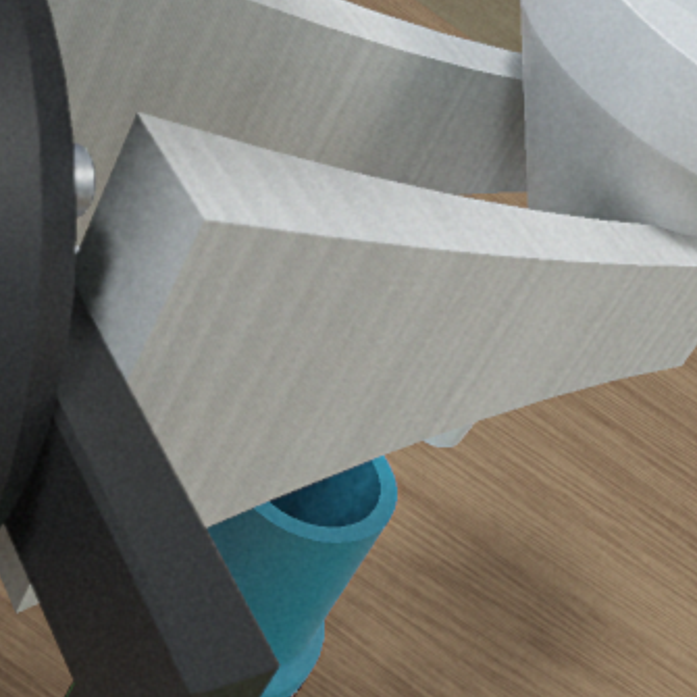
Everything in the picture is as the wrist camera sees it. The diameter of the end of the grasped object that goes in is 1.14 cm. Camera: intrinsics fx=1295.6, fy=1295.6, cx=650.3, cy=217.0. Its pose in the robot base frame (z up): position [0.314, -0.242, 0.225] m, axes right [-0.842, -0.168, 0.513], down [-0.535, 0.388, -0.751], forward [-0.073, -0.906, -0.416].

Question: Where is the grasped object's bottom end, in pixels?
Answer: [433, 421]

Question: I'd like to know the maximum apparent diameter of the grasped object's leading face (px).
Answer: 66 px

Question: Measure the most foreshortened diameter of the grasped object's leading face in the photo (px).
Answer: 42 px

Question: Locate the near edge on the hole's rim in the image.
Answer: [285, 513]

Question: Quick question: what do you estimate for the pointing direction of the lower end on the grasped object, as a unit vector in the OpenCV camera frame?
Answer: [-0.54, 0.71, 0.44]

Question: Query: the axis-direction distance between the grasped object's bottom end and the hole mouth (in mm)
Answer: 6 mm

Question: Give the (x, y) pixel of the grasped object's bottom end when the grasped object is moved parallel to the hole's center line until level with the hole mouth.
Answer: [415, 450]

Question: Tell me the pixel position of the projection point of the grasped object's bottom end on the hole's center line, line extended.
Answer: [333, 439]

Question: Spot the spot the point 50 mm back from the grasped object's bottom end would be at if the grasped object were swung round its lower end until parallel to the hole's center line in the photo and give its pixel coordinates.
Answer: [614, 141]

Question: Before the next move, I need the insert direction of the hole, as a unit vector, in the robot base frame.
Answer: [0.00, 0.00, -1.00]

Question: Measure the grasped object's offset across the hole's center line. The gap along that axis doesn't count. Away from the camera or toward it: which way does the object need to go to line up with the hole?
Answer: toward

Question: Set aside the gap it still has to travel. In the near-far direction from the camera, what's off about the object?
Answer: It's too far from the camera.

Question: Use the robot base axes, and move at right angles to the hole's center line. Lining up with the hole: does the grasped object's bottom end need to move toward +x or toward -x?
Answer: +x

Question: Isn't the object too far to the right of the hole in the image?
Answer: Yes

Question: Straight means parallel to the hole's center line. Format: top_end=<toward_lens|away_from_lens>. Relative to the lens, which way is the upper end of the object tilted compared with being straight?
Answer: top_end=toward_lens

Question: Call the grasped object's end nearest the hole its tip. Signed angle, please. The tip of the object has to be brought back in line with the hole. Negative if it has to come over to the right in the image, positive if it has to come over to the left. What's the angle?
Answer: -3°

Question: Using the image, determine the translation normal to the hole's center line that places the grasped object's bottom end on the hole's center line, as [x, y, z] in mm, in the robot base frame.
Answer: [9.8, 14.0, 0.0]

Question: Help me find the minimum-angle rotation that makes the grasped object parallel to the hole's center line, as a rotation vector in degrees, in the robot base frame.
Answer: [2, 3, 0]
